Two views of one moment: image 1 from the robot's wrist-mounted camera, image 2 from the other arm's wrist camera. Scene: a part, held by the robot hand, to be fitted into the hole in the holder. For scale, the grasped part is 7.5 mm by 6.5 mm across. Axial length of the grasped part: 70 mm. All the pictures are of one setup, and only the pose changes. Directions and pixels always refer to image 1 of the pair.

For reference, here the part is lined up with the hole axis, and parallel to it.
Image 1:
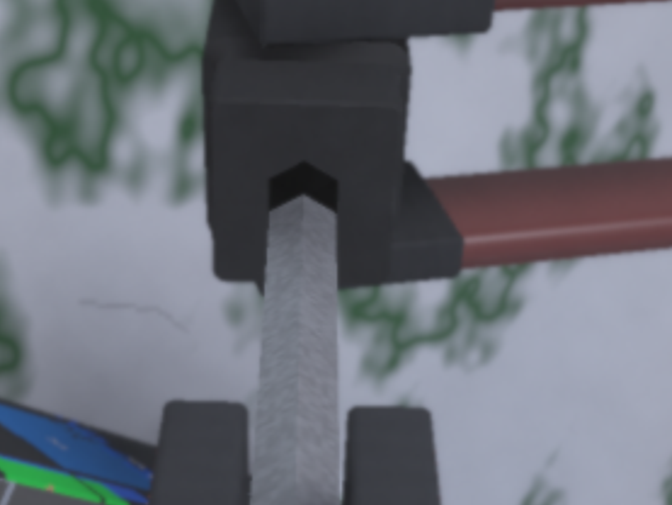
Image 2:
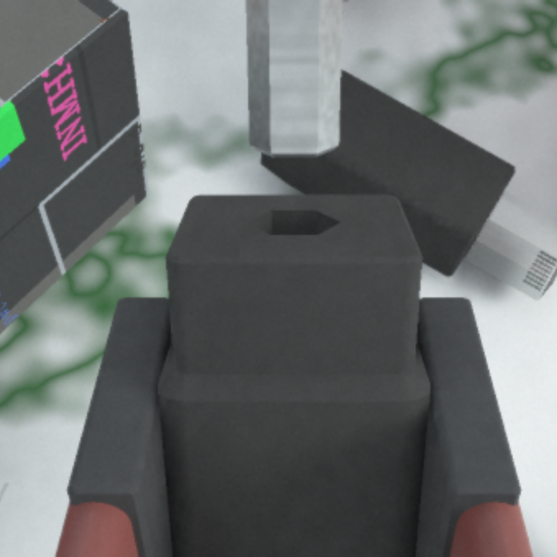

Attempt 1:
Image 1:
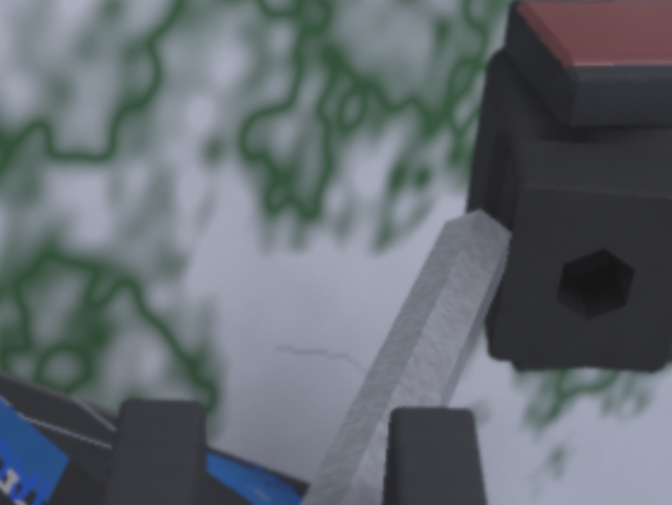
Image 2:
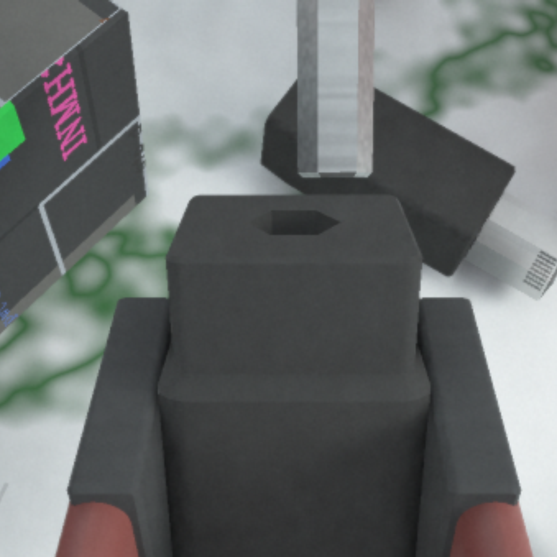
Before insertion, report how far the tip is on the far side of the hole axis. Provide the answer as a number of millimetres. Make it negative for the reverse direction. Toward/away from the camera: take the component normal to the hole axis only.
-7.7
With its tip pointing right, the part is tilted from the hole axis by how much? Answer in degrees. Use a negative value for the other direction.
14
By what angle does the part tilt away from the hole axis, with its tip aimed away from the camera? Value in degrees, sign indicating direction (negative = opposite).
4

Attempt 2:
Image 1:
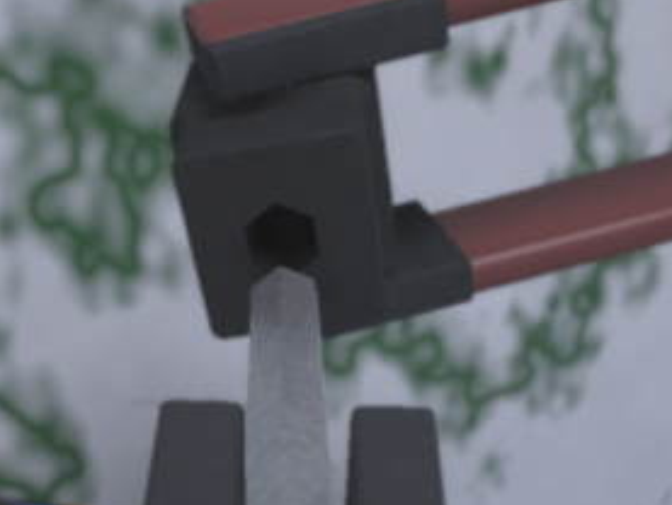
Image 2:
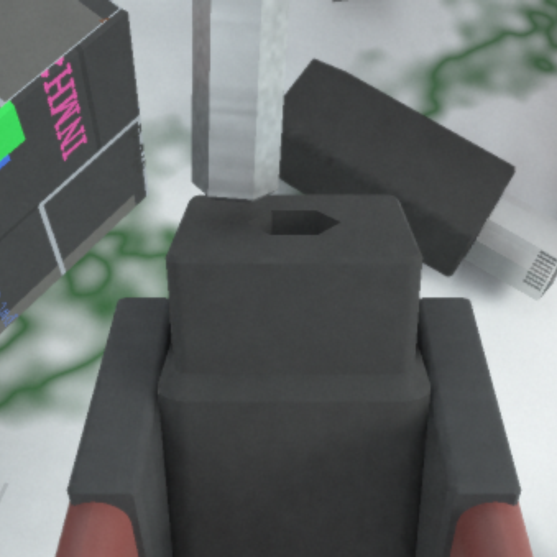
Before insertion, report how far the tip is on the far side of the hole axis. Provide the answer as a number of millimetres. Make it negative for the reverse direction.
5.1
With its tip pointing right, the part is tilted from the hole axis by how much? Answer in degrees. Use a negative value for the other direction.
-2
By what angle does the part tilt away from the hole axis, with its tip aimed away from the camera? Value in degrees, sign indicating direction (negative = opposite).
5
